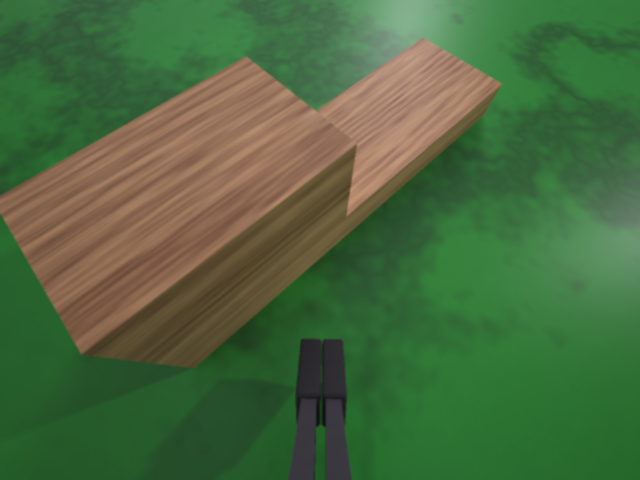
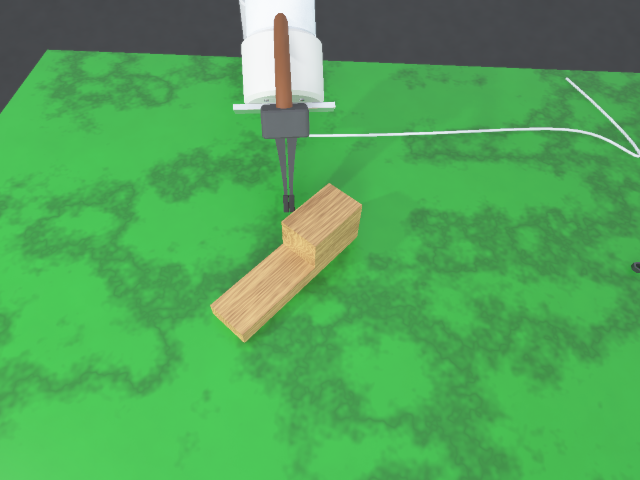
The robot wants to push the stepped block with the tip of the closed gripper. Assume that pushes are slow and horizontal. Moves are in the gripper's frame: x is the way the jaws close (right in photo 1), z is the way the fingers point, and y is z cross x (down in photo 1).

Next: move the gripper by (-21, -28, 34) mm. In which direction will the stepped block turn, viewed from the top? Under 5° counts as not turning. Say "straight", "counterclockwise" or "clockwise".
clockwise

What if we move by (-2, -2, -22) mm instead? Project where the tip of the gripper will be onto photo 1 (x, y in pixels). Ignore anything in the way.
(311, 424)

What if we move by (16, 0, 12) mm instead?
(371, 323)
